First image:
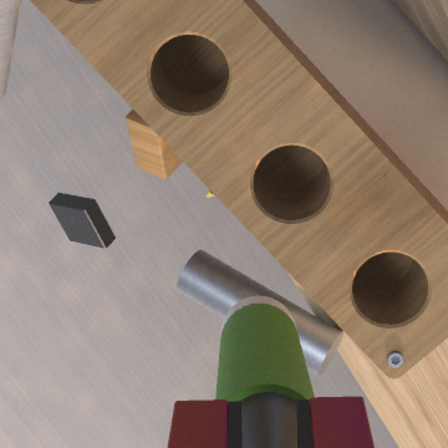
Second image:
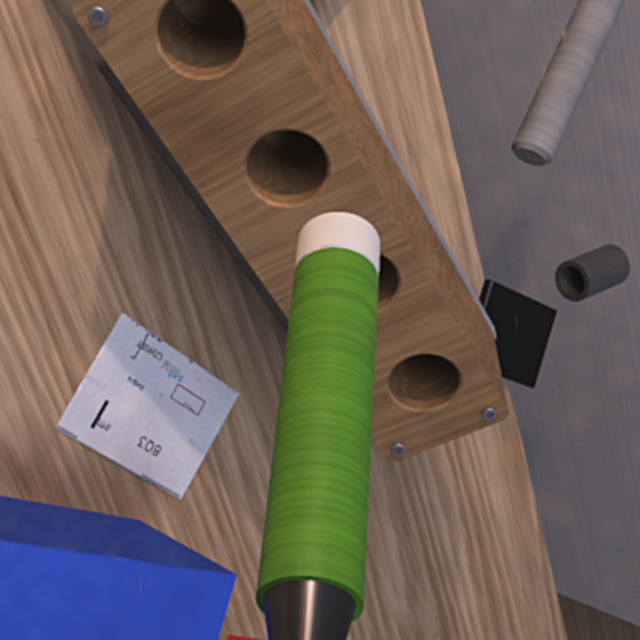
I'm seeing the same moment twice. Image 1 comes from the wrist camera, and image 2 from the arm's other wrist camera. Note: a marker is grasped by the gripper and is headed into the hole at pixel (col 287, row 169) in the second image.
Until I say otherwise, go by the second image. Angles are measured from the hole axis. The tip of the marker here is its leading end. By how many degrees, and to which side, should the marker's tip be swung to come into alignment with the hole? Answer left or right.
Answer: 3 degrees, left

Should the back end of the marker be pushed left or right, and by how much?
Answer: Right, 3°

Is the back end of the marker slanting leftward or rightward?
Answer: It slants leftward.

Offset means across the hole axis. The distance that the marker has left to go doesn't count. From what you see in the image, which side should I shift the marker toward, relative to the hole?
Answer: The left

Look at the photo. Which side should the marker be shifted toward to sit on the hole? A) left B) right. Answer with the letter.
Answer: A

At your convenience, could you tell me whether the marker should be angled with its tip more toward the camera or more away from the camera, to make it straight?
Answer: Away

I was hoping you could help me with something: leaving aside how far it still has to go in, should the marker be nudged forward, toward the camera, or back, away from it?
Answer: back

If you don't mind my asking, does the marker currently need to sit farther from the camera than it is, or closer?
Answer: farther
